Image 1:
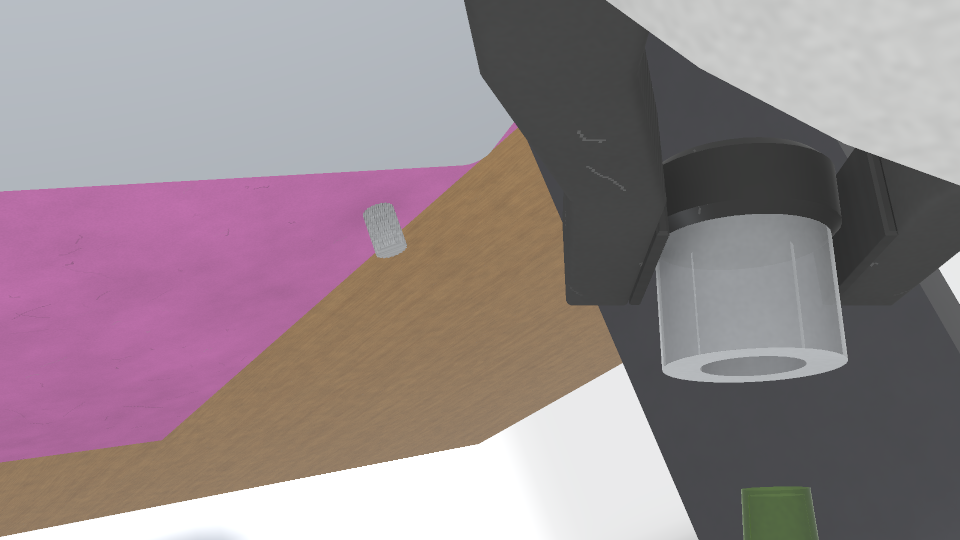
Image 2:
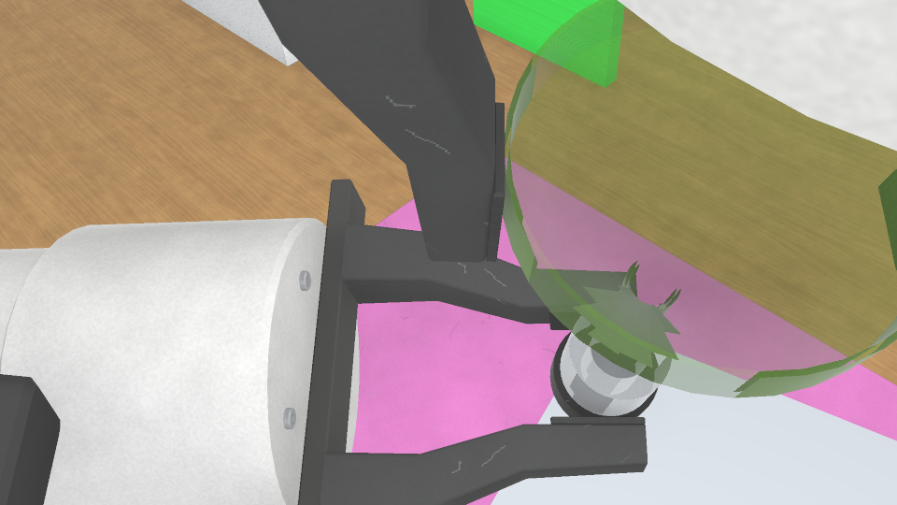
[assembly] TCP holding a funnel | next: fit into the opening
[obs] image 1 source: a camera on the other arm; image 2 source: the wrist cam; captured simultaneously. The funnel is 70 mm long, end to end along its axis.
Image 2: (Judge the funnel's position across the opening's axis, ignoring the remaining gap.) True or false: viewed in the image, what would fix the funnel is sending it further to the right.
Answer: True
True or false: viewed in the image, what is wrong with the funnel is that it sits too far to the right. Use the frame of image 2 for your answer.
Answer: False
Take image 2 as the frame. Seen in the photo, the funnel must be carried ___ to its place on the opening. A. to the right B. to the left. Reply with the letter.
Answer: A
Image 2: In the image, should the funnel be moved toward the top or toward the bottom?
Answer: Bottom
